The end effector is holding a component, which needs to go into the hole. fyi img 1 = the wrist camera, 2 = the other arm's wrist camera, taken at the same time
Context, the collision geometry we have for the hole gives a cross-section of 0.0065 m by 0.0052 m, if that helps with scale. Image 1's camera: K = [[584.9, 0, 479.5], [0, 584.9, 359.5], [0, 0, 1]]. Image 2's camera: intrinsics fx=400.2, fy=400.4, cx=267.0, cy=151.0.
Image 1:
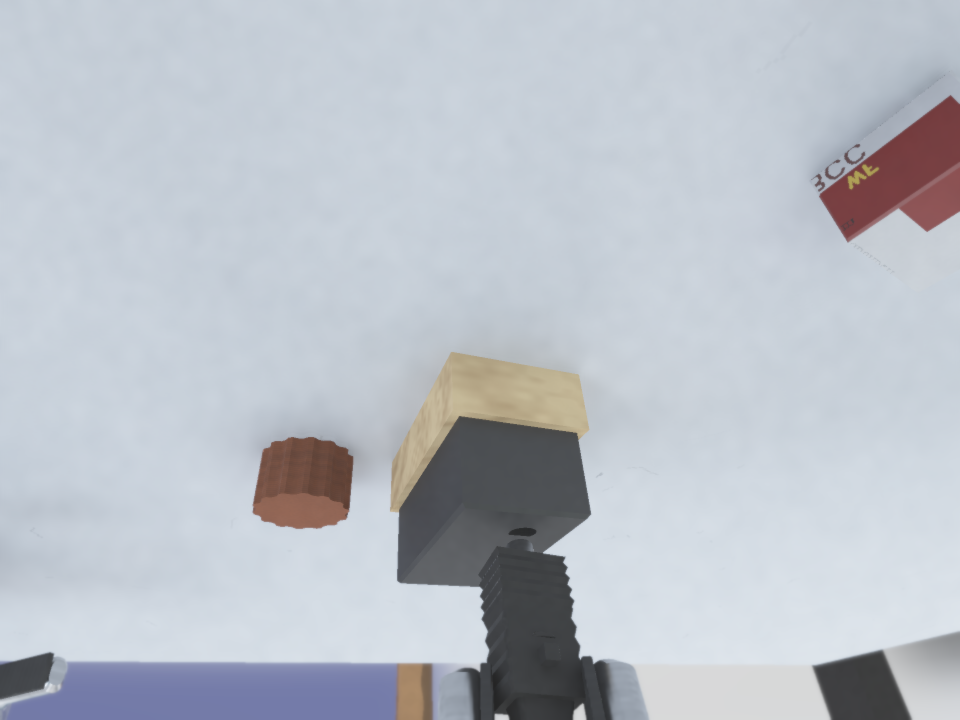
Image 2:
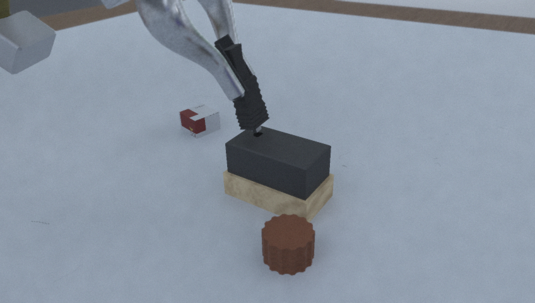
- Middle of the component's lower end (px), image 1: (518, 546)
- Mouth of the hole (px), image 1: (522, 532)
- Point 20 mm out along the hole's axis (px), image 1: (531, 624)
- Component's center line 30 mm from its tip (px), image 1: (537, 685)
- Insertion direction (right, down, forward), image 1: [-0.05, -0.80, 0.59]
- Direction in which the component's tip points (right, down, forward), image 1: [-0.07, -0.63, 0.77]
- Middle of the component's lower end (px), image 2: (257, 130)
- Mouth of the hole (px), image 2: (258, 134)
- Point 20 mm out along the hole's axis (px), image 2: (257, 105)
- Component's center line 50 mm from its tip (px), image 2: (233, 53)
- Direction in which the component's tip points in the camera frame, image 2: [0.26, 0.86, 0.43]
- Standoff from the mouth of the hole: 3.3 mm
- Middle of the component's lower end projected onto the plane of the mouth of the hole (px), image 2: (257, 135)
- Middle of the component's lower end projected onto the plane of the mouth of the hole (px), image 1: (517, 532)
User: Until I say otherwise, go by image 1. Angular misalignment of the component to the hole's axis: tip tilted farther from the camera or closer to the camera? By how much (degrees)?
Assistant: Farther, 14°
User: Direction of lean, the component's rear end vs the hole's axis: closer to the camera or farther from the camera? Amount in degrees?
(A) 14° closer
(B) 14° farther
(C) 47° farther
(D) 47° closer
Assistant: A
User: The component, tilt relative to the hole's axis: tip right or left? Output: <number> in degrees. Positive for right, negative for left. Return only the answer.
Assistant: -2
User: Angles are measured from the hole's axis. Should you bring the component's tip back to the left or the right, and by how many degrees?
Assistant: The right, 2°
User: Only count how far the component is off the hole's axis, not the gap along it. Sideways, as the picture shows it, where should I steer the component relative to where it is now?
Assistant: Further right
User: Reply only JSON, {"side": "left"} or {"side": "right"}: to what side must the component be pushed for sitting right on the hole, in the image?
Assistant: {"side": "right"}
